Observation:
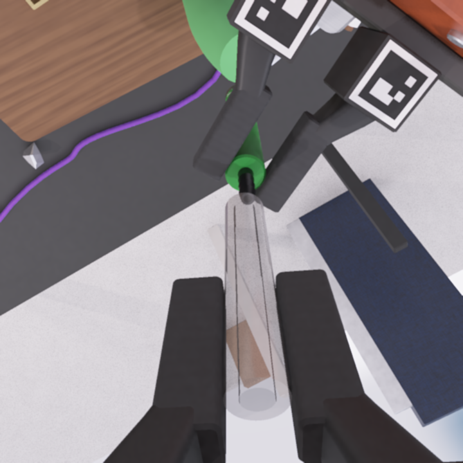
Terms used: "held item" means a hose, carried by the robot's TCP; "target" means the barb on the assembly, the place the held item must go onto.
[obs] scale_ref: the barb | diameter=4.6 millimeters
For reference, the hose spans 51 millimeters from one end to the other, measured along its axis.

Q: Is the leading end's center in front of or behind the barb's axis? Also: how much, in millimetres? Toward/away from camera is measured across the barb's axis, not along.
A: 3 mm in front
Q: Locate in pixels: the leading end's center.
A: (244, 209)
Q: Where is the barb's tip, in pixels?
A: (247, 198)
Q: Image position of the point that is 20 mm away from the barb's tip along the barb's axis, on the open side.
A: (251, 242)
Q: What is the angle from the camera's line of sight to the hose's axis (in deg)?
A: 29
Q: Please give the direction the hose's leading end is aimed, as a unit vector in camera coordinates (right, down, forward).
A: [-0.01, -0.54, 0.84]
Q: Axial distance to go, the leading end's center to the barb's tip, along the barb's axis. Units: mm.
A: 10 mm
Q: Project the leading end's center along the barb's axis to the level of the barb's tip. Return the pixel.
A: (242, 190)
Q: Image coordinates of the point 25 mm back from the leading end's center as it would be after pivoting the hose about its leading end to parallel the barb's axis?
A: (248, 276)
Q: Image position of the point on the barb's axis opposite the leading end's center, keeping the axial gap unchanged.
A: (249, 218)
